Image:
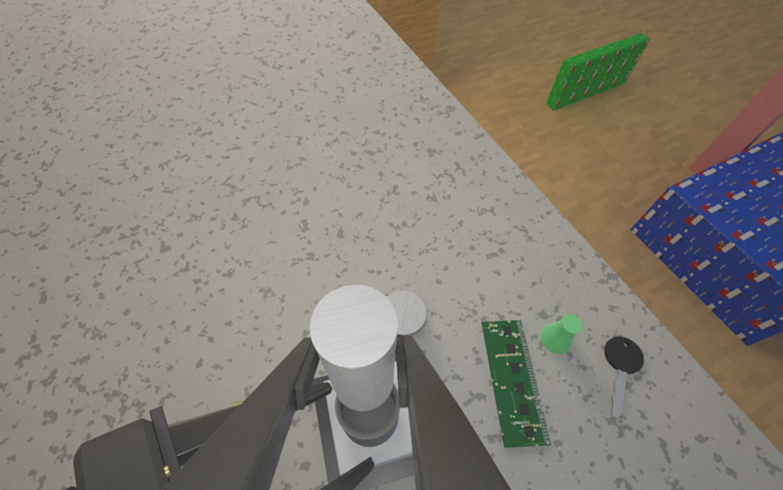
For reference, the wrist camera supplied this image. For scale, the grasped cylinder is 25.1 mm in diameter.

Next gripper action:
It's lined up and straight, so push it straight in.

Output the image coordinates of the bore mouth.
[367, 403]

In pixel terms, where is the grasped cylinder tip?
[363, 379]

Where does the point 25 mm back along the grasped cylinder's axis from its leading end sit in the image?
[360, 361]

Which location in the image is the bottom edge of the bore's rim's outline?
[366, 433]

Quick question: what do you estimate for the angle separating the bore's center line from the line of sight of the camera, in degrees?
11

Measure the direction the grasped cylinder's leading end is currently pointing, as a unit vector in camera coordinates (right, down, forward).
[-0.01, 0.54, 0.84]

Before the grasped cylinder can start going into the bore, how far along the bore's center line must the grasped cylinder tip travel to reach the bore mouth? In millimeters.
Hard to tell when looking along the axis: probably 43 to 67 mm. A side view would help.

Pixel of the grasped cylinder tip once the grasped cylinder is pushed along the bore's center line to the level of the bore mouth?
[368, 404]
